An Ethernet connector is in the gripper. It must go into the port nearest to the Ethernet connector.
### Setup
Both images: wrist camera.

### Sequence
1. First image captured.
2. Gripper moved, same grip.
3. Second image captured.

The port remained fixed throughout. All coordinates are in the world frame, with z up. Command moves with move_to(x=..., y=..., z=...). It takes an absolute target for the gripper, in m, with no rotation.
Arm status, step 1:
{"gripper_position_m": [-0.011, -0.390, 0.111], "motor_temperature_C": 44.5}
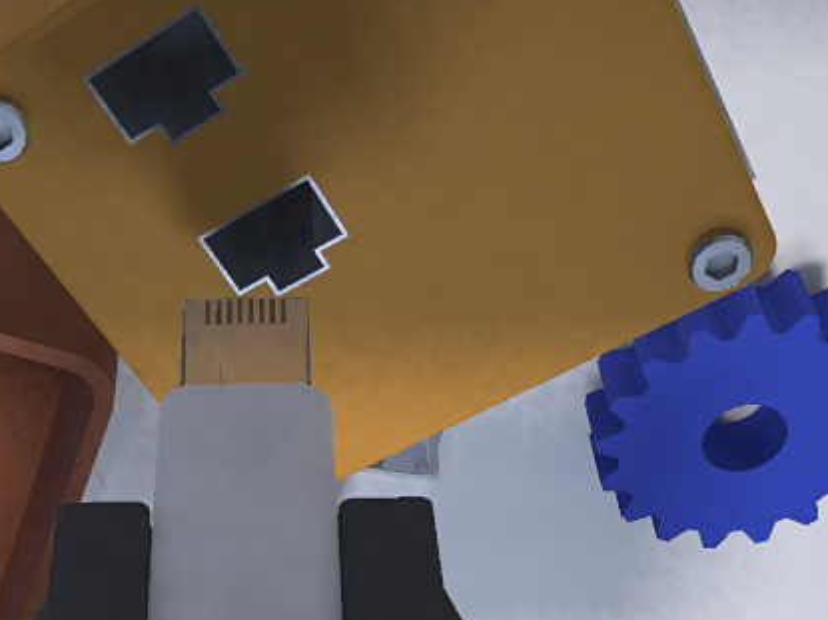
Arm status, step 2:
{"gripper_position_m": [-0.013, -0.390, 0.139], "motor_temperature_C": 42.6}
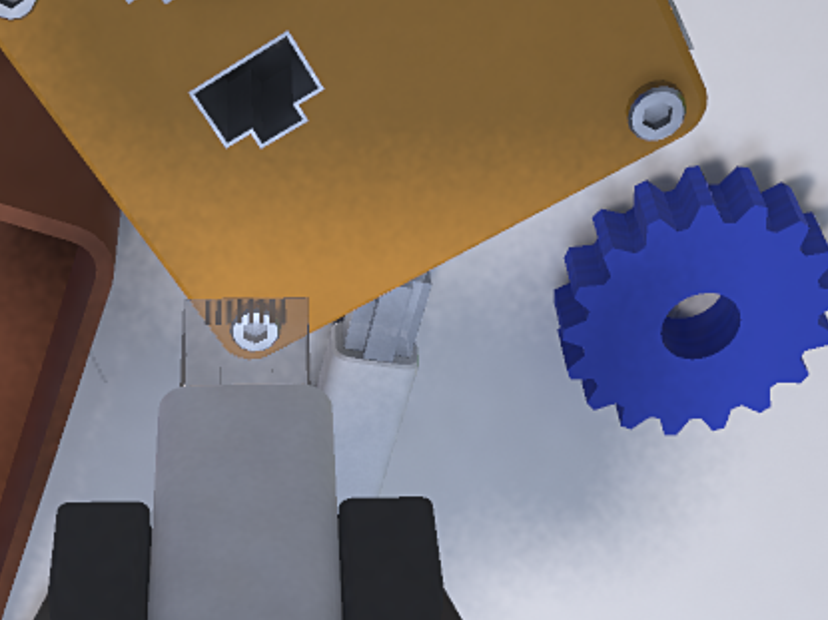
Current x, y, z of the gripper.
[-0.013, -0.390, 0.139]
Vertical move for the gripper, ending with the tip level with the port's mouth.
move_to(x=-0.013, y=-0.390, z=0.099)
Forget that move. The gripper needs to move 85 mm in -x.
move_to(x=-0.098, y=-0.390, z=0.139)
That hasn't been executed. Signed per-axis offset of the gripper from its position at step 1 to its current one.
[-0.002, 0.000, 0.028]
